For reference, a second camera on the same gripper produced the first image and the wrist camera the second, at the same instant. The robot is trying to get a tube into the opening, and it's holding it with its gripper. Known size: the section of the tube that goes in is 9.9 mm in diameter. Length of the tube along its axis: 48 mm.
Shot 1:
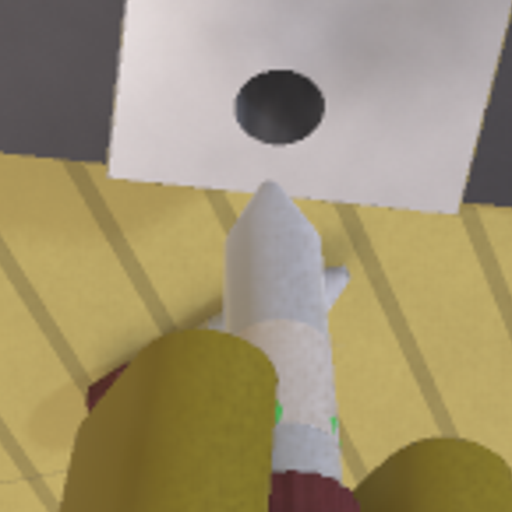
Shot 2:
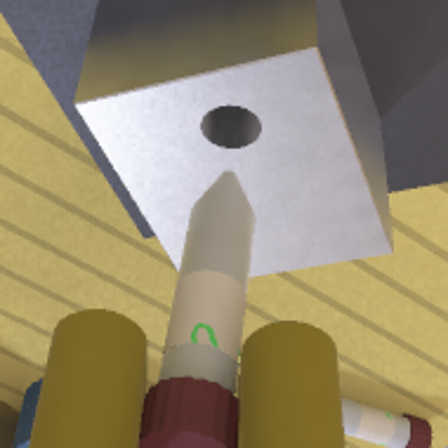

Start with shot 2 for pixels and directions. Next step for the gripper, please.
Swing the tube's tail end 4° to the right and 4° further from the camera, pivoting on its leading end. Move the tube 2.2 mm further from the camera. Then slide it straight in.
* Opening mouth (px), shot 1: [279, 107]
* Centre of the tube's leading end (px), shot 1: [269, 189]
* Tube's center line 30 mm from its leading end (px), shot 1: [281, 412]
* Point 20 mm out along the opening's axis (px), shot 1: [282, 214]
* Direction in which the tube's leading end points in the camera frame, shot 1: [-0.07, -0.57, 0.82]
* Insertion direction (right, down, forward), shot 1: [-0.04, -0.49, 0.87]
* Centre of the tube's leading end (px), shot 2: [229, 176]
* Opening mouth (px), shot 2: [231, 127]
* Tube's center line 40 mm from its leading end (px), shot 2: [194, 399]
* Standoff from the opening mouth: 13.1 mm
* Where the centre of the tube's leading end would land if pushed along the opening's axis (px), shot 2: [232, 118]
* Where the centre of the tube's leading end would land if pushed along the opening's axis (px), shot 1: [268, 121]
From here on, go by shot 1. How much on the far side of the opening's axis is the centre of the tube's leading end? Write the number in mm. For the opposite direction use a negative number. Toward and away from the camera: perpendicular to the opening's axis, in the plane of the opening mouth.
1.8
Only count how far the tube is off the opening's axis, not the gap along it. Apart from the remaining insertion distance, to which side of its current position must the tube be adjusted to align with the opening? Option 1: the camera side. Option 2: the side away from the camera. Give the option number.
1
